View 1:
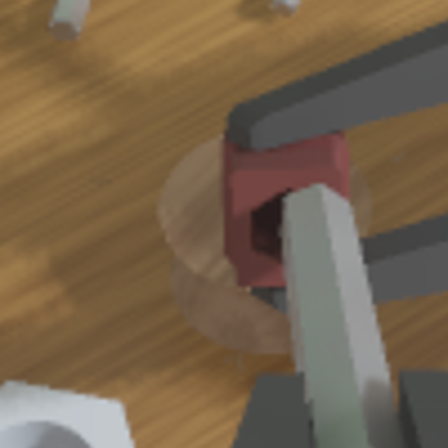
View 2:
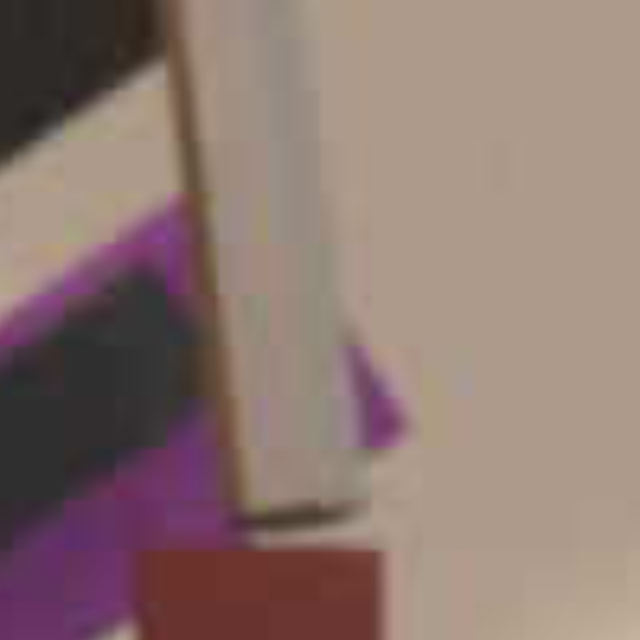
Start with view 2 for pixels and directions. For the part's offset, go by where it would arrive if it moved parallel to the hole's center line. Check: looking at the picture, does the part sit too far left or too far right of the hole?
Too far right
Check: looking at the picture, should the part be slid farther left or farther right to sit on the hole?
Farther left
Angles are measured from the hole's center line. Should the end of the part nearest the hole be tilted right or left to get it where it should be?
left
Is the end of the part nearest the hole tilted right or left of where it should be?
right
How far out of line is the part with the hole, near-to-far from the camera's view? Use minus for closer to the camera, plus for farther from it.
-3 mm
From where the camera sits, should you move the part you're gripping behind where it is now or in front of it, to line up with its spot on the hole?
Behind
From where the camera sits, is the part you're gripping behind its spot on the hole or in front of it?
In front
